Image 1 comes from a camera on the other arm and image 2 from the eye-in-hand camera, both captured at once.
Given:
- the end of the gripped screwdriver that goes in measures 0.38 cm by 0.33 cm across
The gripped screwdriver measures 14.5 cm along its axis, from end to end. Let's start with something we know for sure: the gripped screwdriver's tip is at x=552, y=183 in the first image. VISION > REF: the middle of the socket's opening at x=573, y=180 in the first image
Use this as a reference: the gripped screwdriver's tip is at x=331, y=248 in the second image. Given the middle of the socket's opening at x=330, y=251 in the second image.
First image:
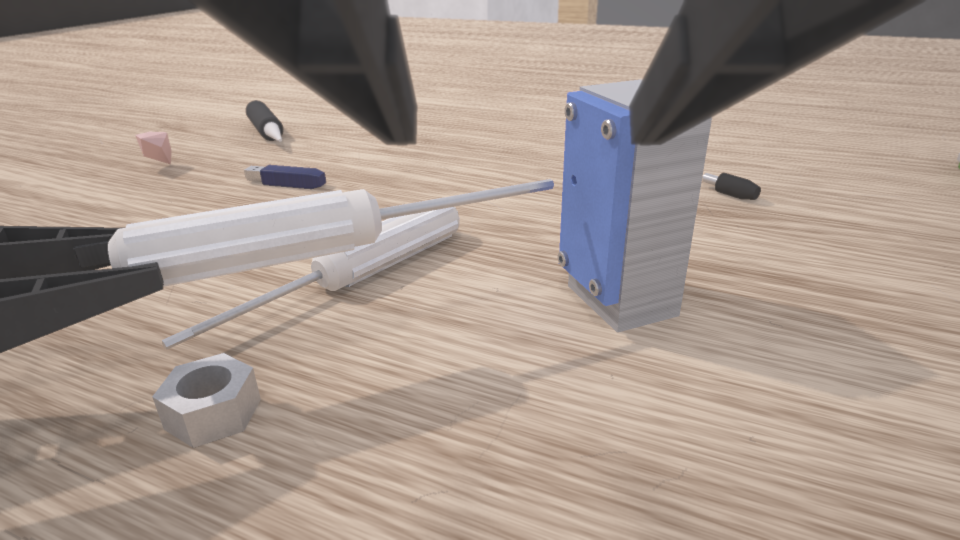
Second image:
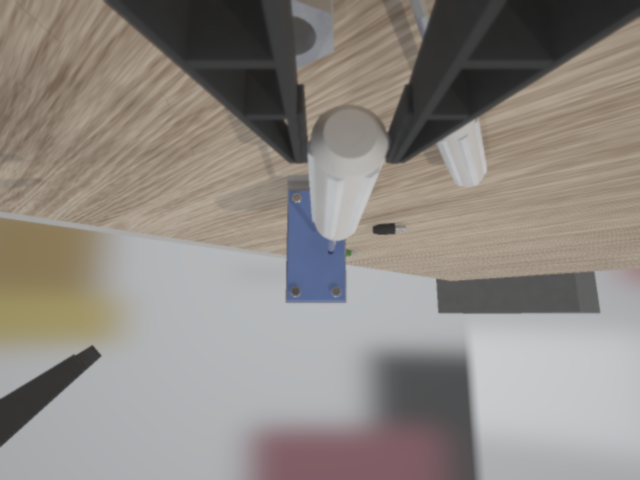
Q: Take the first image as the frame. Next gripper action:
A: It's lined up and straight, so slide it straight in.
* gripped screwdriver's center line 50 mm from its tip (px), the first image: x=422, y=206
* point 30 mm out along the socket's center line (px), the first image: x=500, y=193
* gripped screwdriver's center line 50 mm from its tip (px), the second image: x=334, y=229
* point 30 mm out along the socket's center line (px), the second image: x=332, y=242
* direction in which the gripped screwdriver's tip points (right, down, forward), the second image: [0.00, 0.20, 0.98]
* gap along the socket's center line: 9.1 mm
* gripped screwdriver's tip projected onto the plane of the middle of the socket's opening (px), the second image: x=330, y=251
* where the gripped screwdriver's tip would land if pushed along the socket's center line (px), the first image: x=573, y=180
